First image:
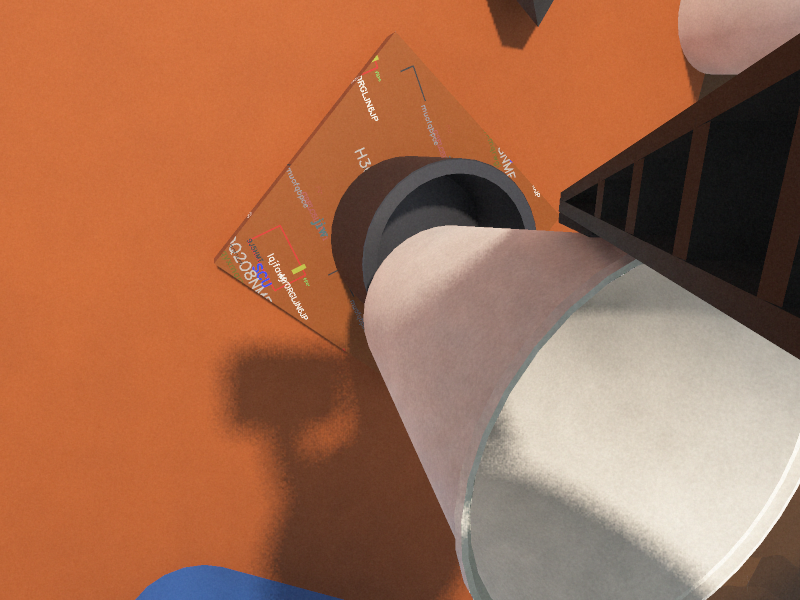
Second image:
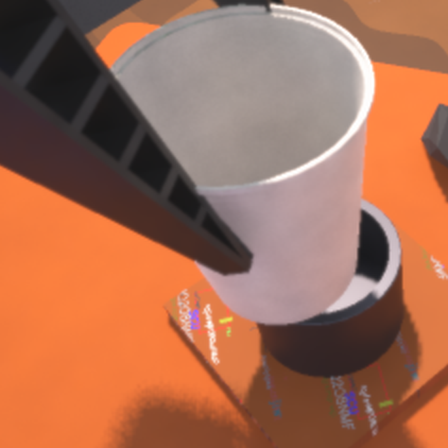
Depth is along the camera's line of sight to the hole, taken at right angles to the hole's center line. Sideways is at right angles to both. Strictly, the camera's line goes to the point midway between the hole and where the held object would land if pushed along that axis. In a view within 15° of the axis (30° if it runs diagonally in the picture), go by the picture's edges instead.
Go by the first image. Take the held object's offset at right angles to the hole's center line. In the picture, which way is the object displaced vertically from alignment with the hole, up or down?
Down

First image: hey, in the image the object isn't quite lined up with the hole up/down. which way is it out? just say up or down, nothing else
down

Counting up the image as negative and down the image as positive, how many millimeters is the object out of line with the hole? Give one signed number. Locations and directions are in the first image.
+16.2 mm

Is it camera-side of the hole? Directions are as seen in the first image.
Yes.

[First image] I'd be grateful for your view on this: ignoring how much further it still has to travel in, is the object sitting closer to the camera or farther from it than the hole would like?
closer

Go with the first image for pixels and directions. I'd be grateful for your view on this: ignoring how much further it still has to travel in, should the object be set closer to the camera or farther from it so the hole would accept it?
farther
